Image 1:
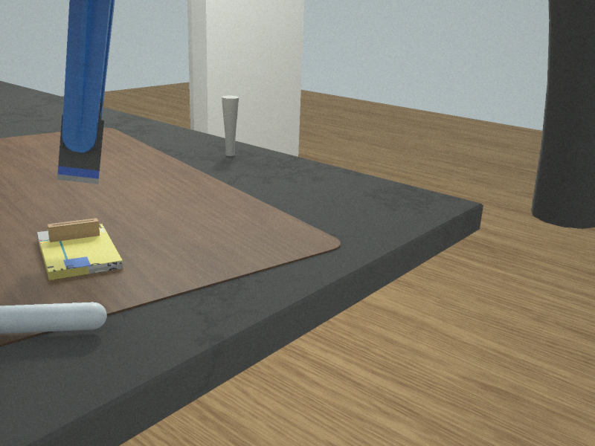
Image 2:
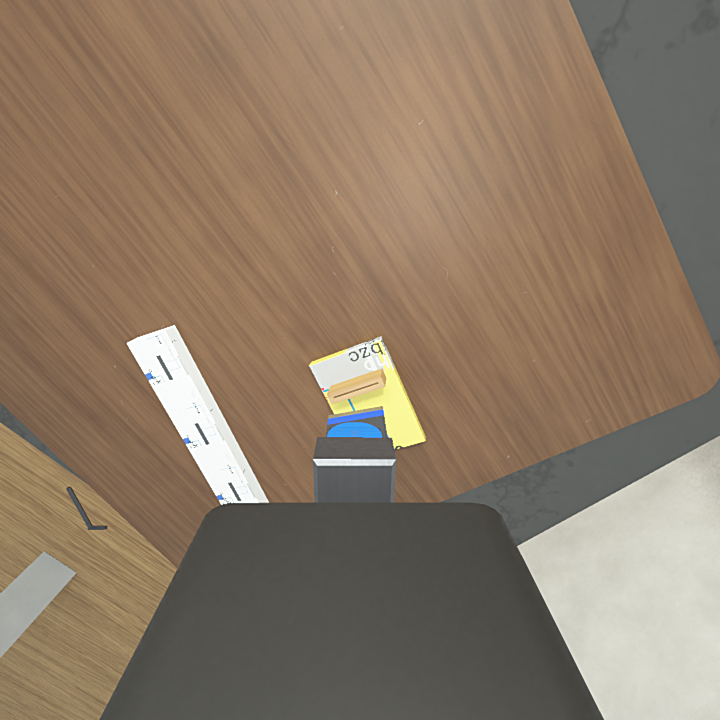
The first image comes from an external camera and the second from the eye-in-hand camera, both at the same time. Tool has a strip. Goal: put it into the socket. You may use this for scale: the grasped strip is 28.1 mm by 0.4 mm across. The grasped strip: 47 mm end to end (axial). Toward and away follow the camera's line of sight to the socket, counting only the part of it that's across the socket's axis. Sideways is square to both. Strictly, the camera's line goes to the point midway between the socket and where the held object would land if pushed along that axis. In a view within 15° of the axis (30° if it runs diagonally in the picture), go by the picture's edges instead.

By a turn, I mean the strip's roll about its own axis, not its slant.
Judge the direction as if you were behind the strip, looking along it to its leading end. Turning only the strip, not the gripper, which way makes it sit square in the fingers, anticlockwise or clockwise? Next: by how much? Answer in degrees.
11° clockwise
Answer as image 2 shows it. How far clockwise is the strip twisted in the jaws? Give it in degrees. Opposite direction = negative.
-11
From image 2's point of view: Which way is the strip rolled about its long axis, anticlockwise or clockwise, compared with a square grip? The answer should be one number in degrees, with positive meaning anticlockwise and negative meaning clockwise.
11
